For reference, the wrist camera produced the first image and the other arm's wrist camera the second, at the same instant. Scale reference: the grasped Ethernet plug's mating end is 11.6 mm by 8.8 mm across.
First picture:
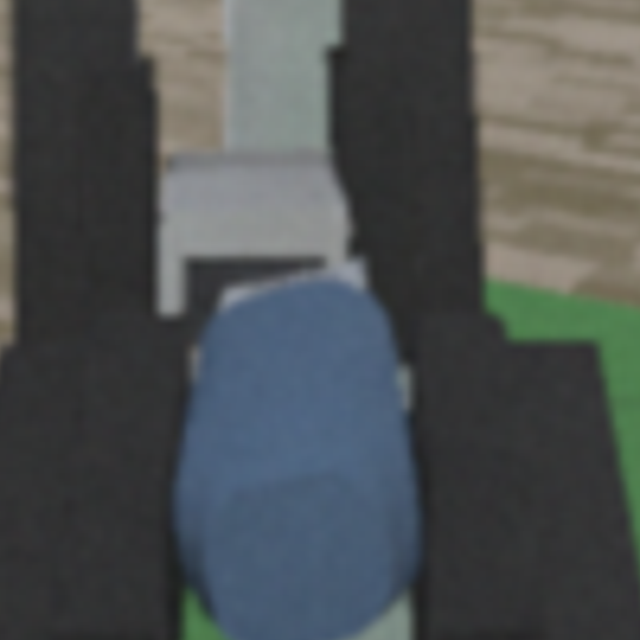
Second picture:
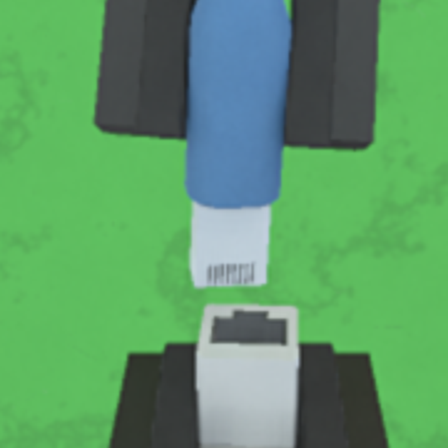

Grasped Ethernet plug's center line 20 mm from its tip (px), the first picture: (299,397)

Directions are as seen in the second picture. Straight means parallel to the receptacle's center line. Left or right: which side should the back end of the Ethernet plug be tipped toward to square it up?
Left

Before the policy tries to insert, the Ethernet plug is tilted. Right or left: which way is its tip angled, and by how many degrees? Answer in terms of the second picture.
Left, 2.9 degrees
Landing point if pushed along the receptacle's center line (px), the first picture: (294,276)
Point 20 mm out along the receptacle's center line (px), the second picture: (249,222)
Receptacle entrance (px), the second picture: (249,330)
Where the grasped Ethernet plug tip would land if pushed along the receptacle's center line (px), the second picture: (227,337)
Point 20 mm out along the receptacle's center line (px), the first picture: (260,376)
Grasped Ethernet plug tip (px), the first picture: (300,314)
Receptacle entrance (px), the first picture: (253,301)

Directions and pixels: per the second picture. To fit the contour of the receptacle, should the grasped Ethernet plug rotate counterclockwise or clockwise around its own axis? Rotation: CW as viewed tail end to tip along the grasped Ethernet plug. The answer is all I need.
Clockwise

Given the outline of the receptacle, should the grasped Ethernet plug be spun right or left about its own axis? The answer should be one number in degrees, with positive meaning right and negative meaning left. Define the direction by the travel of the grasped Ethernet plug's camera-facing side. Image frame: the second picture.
-12.8
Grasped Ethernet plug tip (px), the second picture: (227,276)

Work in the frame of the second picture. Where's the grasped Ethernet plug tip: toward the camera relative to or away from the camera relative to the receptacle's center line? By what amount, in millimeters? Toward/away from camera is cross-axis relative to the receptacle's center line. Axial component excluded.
2 mm toward

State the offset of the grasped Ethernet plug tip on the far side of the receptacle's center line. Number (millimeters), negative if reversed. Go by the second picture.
-2
